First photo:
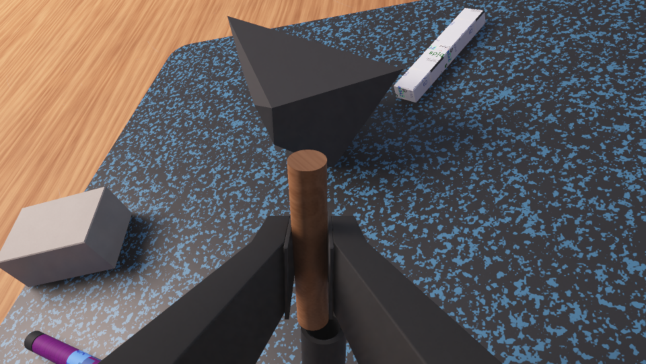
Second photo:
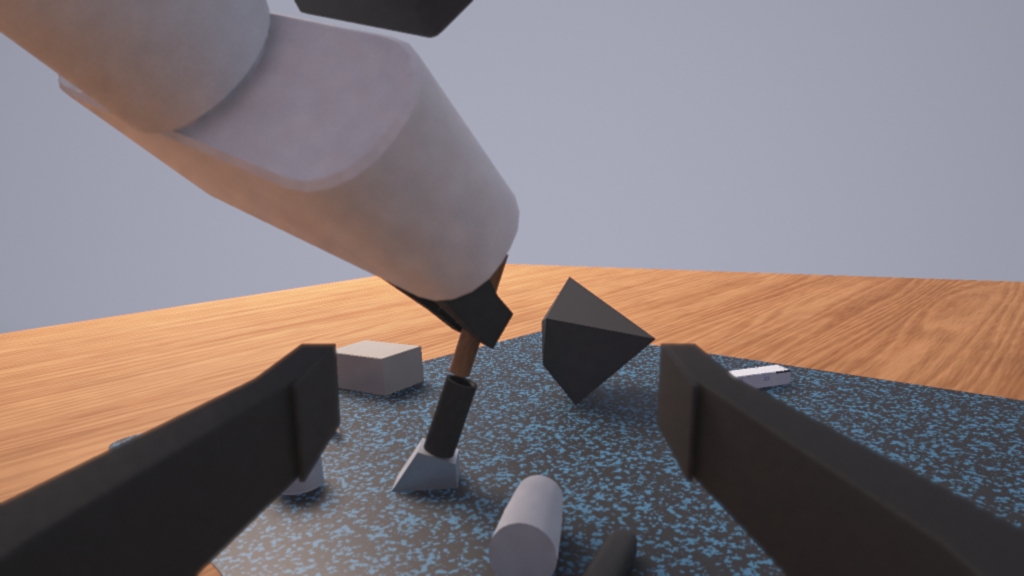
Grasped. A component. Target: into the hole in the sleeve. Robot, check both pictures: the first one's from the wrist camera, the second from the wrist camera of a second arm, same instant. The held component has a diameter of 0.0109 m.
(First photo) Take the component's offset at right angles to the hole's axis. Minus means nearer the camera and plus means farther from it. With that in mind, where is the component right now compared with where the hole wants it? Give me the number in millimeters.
+1 mm
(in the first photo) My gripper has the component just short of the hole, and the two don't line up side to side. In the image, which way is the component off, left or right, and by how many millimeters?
Left, 4 mm
